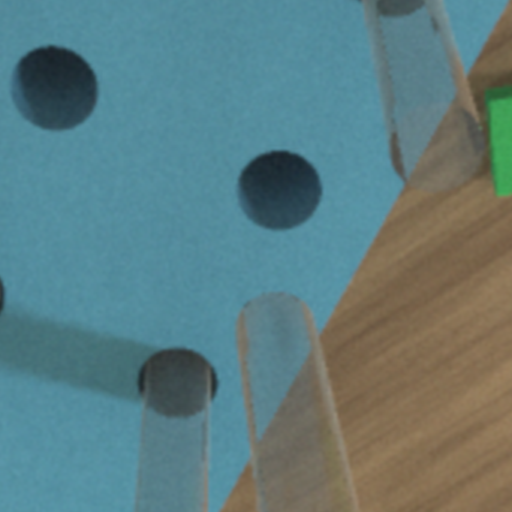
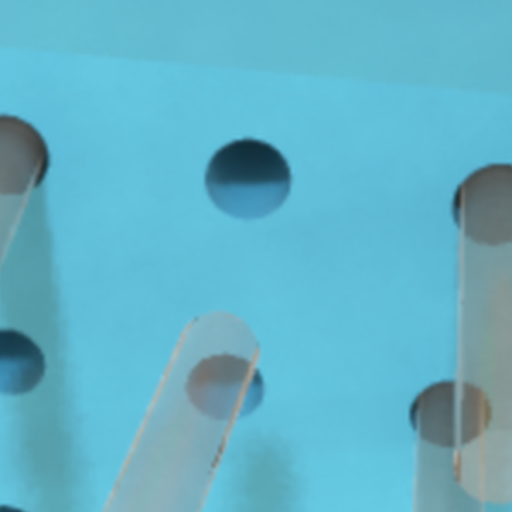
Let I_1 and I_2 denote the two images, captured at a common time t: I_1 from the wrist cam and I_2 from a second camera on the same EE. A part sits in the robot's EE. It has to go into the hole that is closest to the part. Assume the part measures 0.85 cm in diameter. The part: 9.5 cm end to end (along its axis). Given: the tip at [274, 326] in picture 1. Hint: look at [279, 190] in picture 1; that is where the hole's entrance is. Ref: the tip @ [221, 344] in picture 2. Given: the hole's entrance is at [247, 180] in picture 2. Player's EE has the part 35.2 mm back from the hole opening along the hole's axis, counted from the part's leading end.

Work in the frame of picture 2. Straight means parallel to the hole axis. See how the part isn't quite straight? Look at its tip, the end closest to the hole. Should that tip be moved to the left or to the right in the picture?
Left

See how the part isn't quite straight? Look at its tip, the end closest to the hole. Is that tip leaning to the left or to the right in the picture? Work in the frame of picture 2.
Right
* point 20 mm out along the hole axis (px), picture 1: [282, 262]
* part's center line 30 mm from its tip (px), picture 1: [297, 450]
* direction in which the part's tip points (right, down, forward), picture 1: [-0.05, -0.47, 0.88]
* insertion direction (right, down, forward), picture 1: [0.00, -0.55, 0.84]
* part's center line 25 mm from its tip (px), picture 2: [165, 480]
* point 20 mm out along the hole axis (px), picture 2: [230, 263]
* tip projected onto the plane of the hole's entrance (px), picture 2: [253, 187]
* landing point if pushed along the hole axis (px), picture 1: [269, 192]

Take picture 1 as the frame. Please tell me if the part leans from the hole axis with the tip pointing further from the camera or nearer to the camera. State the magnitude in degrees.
further, 5 degrees
